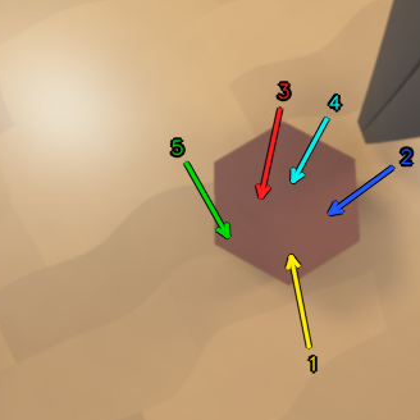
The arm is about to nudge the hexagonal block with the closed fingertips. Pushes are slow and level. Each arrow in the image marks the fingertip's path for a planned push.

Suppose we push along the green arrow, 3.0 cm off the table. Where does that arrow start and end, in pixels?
From [186, 163] to [227, 235]

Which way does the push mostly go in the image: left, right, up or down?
down

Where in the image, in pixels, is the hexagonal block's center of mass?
[282, 206]

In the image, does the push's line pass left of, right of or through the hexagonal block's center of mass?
Left of it

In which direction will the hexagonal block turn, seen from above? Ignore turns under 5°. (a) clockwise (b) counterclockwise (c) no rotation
b
